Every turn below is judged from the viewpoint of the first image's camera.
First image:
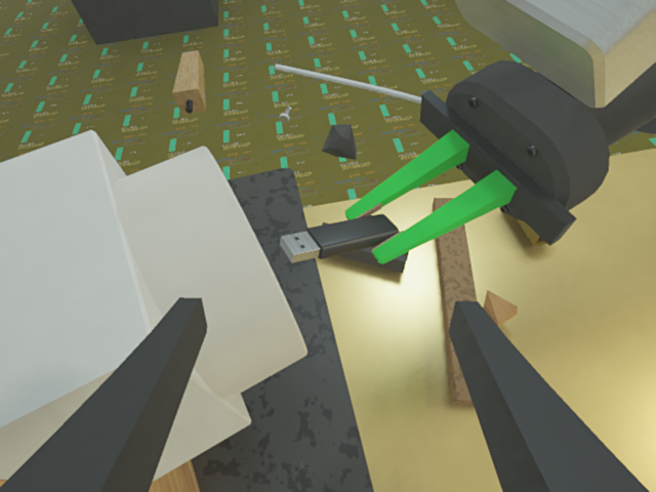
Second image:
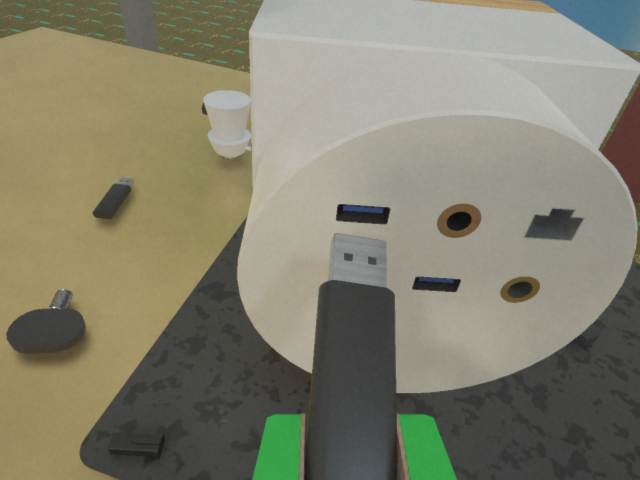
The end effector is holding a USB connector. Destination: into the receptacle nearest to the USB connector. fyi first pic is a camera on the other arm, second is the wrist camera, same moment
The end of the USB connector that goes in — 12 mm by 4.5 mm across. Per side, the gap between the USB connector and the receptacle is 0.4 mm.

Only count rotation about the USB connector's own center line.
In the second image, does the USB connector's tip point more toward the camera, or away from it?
Away

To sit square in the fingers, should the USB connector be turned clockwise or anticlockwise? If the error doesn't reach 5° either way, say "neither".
Clockwise

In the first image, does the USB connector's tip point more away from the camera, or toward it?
Toward

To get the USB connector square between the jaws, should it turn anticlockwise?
No
